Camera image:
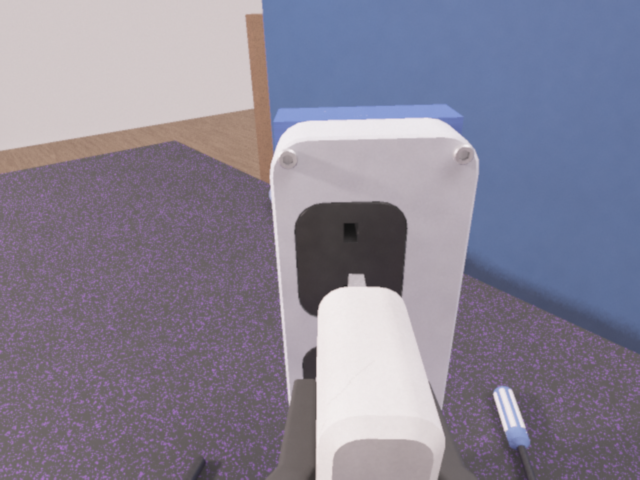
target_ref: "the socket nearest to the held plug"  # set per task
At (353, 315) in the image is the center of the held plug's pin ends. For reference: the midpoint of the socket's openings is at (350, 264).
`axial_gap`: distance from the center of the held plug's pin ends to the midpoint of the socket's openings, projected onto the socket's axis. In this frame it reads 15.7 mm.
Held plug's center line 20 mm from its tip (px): (358, 365)
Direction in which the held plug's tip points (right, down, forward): [0.00, -0.46, 0.89]
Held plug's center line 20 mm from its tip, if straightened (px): (358, 366)
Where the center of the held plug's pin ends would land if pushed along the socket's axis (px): (349, 284)
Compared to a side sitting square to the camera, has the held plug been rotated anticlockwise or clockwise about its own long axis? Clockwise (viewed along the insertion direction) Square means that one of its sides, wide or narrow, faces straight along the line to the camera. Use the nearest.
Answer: Clockwise
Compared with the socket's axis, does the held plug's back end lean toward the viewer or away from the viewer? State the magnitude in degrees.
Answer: 0.3° toward
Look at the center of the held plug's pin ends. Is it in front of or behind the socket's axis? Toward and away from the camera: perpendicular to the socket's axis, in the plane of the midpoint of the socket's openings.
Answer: Behind
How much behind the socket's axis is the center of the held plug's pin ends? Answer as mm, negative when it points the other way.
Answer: 7.4
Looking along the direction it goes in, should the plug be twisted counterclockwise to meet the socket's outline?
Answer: Yes.
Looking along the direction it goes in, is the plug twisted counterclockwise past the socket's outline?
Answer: No.
